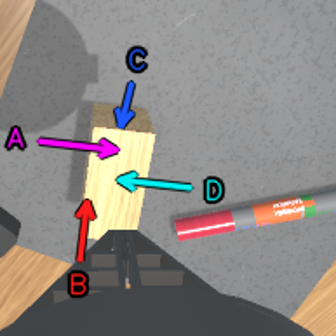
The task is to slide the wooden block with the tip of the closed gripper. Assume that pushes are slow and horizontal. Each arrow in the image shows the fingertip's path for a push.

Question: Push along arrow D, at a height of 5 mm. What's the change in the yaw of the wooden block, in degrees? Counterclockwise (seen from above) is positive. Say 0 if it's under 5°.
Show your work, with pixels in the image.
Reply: The push goes from (189, 187) to (120, 179).
In the image, it goes mostly left.
The center of mass is at (113, 171). Projected to the push's height, it's at (112, 160).
The push's line passes below the center of mass.
Pushing left, below the center of mass, turns it clockwise.
Answer: -42
